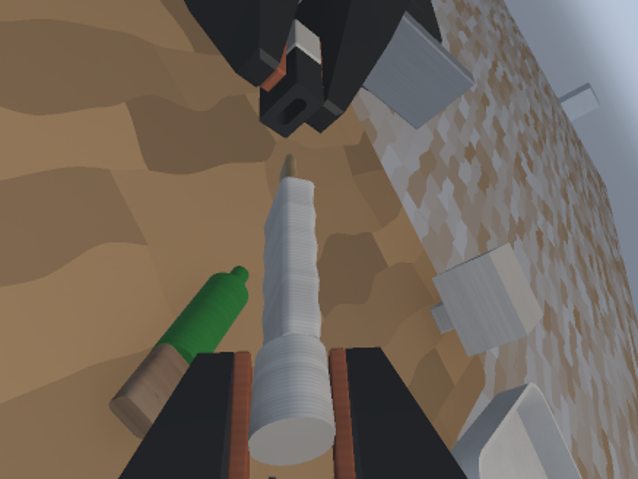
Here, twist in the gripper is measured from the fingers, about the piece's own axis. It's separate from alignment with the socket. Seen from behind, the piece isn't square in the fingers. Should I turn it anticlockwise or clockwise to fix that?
anticlockwise
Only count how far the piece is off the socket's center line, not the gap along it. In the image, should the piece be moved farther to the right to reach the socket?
Yes
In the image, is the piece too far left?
Yes
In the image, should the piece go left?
No
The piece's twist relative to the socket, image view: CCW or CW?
CCW
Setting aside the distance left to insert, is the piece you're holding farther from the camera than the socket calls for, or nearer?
Farther
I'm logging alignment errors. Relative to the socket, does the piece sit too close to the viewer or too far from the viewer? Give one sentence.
It sits too far from the viewer.
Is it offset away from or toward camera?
Away
